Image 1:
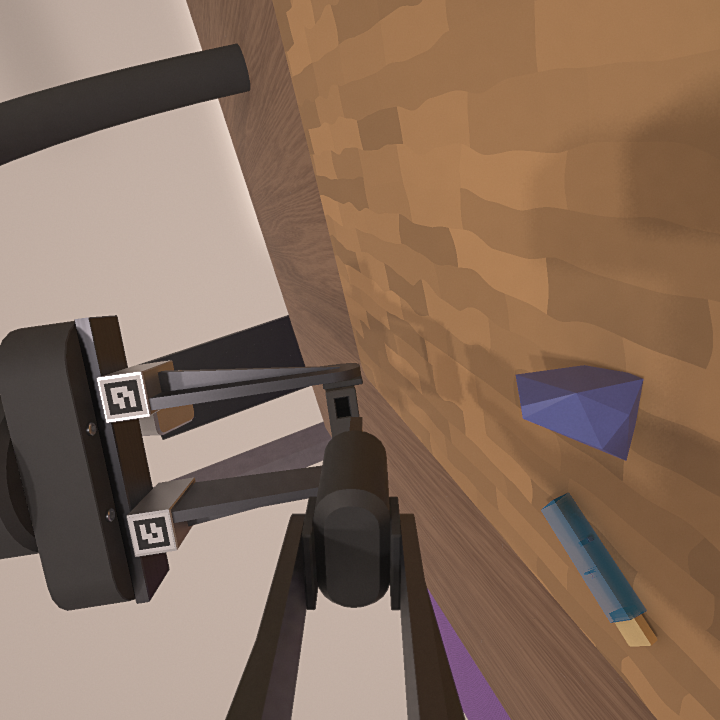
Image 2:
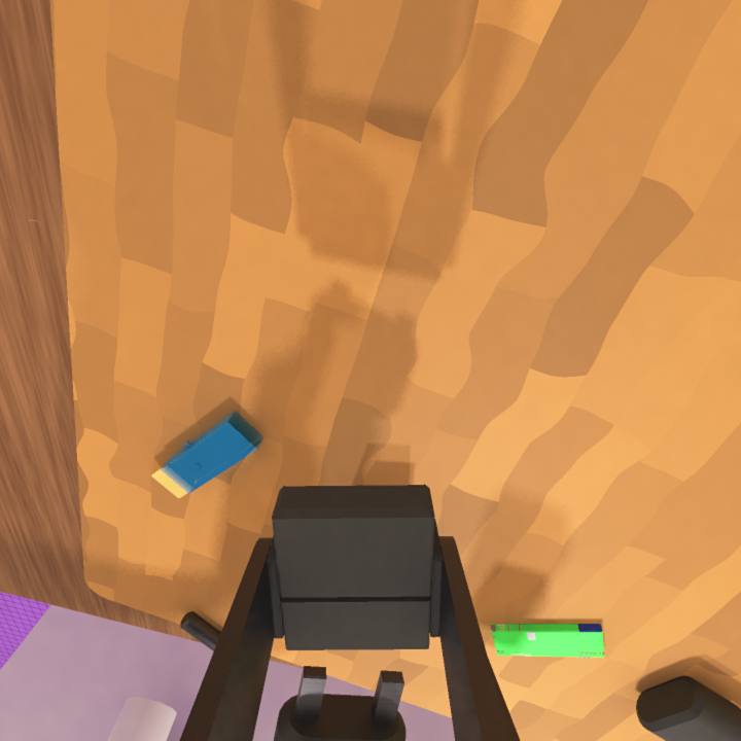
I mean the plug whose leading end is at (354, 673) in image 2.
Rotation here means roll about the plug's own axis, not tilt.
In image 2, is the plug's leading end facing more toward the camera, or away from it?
Toward
